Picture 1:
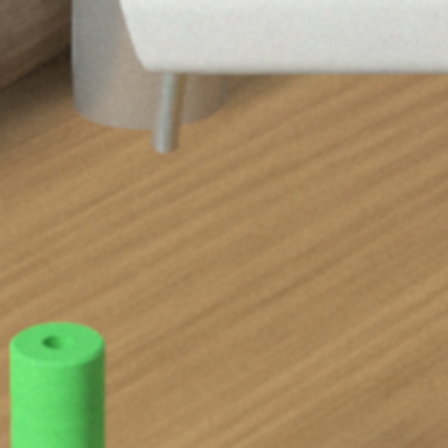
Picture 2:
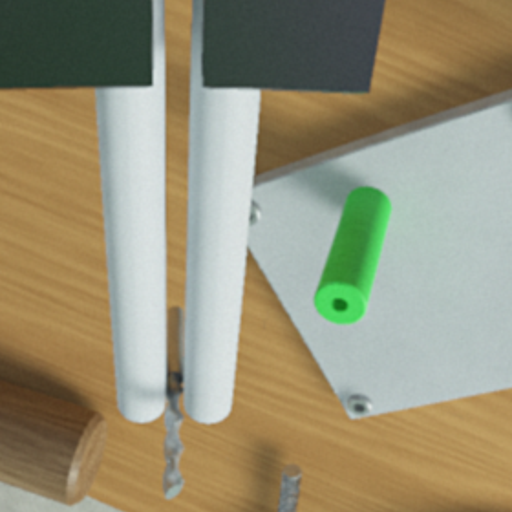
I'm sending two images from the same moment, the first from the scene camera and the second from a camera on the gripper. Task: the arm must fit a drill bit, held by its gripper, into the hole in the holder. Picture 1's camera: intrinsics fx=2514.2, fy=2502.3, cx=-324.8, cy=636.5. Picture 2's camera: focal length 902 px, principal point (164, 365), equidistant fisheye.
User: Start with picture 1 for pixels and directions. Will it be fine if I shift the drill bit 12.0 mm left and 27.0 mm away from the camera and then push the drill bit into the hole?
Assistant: No. That move goes the wrong way. Swing the drill bit's back end 3° left and 21° away from the camera, pivoting on its leading end. Move the drill bit 12.0 mm left and 27.0 mm towards the camera. Then push it straight in.
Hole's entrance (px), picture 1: (57, 341)
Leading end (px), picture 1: (165, 145)
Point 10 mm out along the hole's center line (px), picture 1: (57, 260)
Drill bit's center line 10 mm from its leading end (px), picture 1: (172, 81)
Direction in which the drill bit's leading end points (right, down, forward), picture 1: [0.08, 0.57, 0.81]
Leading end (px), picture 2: (175, 312)
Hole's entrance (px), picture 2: (339, 304)
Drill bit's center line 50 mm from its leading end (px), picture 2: (173, 480)
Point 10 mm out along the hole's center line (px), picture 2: (329, 337)
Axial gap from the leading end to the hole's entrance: 12.0 mm
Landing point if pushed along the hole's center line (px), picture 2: (194, 275)
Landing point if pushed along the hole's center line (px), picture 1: (163, 238)
